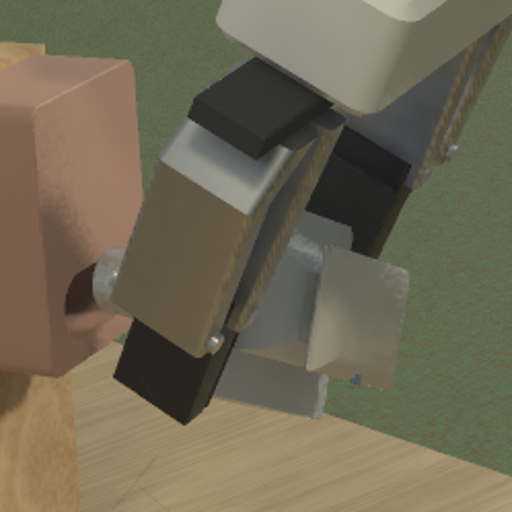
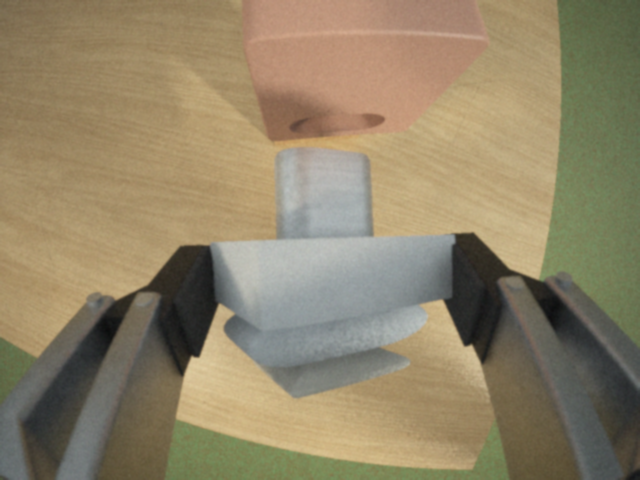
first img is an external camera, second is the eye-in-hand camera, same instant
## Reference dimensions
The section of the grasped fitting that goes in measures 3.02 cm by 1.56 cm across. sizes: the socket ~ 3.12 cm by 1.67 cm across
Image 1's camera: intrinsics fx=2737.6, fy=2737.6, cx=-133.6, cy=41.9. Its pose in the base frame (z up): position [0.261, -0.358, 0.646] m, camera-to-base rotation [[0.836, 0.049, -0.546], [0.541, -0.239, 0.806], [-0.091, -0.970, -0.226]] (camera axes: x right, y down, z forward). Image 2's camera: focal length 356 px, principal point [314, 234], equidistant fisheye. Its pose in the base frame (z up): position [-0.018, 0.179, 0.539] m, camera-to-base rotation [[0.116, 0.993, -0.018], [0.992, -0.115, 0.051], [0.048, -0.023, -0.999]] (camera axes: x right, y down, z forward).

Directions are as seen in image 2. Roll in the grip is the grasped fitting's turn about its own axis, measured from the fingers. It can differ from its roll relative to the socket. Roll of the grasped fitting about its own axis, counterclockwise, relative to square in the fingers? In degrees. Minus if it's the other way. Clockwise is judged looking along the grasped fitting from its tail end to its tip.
-30.5
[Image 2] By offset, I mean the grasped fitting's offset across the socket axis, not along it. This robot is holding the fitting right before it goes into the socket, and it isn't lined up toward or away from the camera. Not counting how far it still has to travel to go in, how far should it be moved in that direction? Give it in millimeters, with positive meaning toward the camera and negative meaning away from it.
-7.2 mm
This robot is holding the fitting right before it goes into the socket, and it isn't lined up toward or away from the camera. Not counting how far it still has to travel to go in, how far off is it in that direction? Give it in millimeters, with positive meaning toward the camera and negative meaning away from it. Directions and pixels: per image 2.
+7.2 mm
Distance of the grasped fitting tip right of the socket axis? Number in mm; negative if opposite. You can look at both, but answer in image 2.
-5.4
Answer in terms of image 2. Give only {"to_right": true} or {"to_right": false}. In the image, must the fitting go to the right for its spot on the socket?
{"to_right": true}
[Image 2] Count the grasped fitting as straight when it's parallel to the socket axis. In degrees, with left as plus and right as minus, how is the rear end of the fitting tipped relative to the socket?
+4.2°
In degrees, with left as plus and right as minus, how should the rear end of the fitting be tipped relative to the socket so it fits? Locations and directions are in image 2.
-4.2°
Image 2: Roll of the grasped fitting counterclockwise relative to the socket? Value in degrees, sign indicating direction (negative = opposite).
-25.7
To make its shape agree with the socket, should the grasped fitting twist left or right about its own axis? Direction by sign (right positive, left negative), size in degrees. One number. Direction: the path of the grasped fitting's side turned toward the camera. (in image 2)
-25.7
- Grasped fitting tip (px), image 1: [124, 283]
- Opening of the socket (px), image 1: [96, 295]
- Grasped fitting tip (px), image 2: [323, 155]
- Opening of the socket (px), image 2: [337, 124]
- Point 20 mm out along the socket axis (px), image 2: [345, 184]
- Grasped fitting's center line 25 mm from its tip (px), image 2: [326, 240]
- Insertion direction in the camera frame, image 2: [-0.11, -0.99, 0.02]
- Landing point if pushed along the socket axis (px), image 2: [319, 118]
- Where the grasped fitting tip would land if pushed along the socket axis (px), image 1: [81, 278]
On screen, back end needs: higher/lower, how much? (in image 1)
Higher, 1.9°
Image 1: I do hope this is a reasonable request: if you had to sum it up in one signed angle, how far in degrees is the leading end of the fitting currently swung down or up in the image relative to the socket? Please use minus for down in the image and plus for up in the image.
+1.9°
